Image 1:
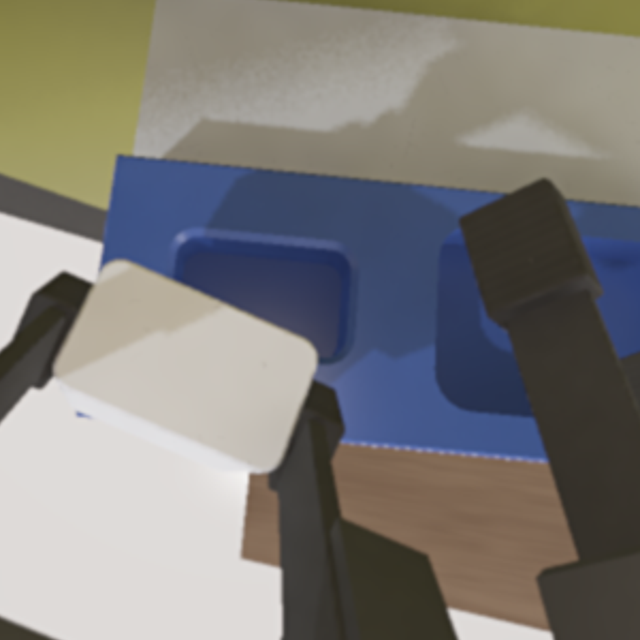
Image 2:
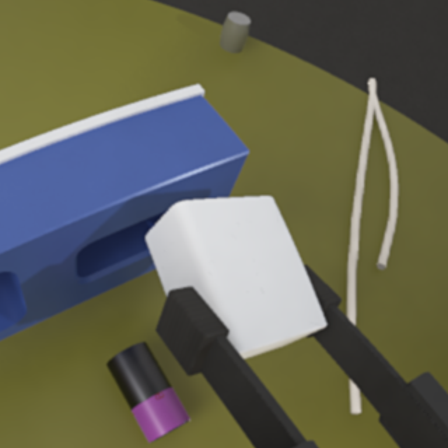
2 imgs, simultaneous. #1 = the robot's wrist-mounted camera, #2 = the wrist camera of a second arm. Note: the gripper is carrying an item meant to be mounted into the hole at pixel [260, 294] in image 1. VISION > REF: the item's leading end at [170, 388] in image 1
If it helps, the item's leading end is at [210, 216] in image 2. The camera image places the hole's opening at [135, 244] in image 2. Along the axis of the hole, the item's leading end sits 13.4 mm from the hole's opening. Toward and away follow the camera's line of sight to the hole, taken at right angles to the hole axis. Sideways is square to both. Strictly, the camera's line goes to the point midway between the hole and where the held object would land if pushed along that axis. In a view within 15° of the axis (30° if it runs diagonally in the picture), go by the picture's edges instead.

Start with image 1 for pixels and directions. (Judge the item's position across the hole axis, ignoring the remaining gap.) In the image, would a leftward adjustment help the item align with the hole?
No
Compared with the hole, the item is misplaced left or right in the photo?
Left
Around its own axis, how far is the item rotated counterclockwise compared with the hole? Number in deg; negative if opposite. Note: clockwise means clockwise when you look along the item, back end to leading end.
-17
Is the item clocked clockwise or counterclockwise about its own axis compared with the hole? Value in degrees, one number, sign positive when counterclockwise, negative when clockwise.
-17
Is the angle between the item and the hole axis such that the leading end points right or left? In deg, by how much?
Left, 10°
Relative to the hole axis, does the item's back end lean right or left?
Right
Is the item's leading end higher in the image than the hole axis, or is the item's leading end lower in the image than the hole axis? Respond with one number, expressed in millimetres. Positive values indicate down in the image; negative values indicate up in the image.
24.8
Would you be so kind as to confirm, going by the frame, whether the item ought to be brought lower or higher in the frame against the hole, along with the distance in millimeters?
Higher, 24.8 mm
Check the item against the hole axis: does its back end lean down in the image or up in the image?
Up
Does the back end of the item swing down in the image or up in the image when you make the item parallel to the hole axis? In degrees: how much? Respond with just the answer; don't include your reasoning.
Down, 5°
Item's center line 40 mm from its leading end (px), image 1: [185, 368]
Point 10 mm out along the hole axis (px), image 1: [261, 289]
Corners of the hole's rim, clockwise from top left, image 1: [178, 232], [353, 250], [346, 359], [163, 341]
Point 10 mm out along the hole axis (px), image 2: [147, 264]
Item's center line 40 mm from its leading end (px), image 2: [253, 322]
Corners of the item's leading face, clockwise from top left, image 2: [176, 200], [274, 195], [236, 228], [142, 238]
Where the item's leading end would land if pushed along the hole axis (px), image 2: [190, 187]
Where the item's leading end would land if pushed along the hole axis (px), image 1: [175, 389]
